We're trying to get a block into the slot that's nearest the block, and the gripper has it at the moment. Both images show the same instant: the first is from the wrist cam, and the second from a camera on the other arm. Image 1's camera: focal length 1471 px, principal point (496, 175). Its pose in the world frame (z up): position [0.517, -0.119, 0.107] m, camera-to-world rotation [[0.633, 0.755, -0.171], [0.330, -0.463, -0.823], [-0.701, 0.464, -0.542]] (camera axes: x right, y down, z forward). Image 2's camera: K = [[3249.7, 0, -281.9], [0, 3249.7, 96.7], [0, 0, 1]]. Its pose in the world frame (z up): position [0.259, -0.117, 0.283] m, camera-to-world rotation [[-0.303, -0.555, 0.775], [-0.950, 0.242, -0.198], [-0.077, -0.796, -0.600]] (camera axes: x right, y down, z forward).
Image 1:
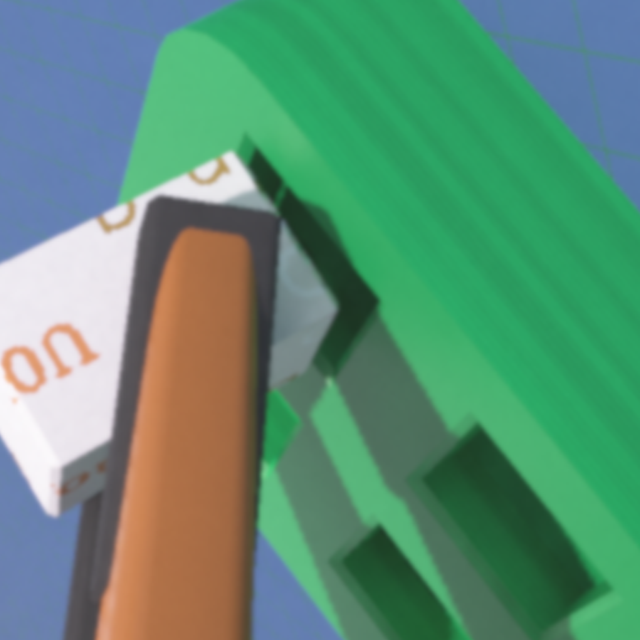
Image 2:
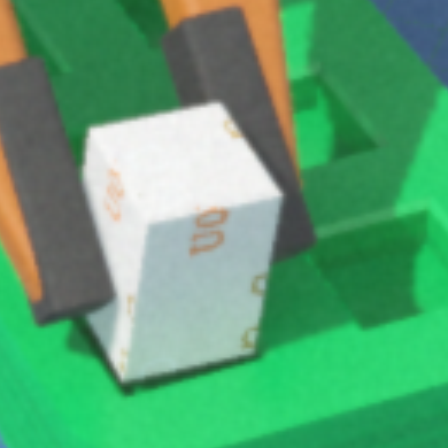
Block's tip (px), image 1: (275, 263)
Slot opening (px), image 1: (289, 264)
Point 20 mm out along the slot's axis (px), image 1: (69, 405)
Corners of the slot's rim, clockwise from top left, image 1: (249, 144), (375, 301), (326, 375), (214, 232)
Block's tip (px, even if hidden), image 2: (159, 322)
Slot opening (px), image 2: (164, 326)
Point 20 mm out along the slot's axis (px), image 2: (165, 175)
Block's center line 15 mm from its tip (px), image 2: (176, 215)
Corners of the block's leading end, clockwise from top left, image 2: (75, 292), (192, 267), (245, 353), (125, 380)
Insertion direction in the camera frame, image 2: [0.08, 0.80, 0.60]
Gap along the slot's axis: 1 mm
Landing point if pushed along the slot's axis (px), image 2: (159, 331)
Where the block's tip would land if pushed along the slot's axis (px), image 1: (287, 255)
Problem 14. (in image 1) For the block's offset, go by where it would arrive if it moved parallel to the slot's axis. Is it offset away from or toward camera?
Toward
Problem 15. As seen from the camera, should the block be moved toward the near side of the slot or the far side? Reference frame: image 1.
far
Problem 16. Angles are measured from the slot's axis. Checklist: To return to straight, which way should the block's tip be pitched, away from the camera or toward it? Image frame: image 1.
The tip should be pitched 5° away from the camera.
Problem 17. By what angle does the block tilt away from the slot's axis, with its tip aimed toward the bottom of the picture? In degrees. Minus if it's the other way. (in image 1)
4
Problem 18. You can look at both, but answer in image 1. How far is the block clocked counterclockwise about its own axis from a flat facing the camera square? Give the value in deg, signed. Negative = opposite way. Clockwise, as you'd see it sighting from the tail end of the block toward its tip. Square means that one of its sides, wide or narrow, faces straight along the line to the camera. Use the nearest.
15
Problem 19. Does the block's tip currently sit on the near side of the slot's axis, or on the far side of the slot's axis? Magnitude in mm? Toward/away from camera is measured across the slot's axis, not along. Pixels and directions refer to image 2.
1 mm to the near side
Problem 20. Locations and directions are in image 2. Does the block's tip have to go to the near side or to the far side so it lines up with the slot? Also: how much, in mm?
1 mm to the far side
